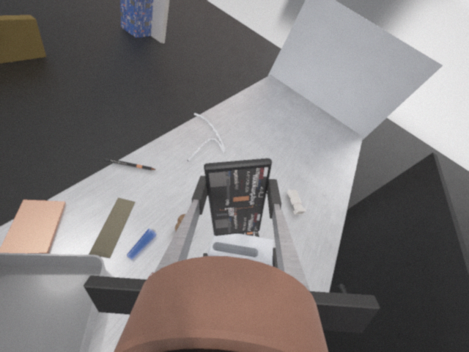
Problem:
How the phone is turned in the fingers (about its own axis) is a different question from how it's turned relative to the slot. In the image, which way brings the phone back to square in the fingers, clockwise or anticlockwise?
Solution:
clockwise

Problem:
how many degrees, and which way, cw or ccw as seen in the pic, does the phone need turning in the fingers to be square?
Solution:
11° cw

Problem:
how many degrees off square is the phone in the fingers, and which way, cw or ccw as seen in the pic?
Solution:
11° ccw

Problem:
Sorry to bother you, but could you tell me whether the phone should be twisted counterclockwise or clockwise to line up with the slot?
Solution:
Clockwise

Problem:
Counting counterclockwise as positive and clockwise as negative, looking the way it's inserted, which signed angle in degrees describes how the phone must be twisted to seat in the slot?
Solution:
-16°

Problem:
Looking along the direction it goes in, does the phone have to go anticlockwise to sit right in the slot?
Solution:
No

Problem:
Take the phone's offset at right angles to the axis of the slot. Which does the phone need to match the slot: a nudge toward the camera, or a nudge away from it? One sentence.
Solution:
It needs a nudge toward the camera.
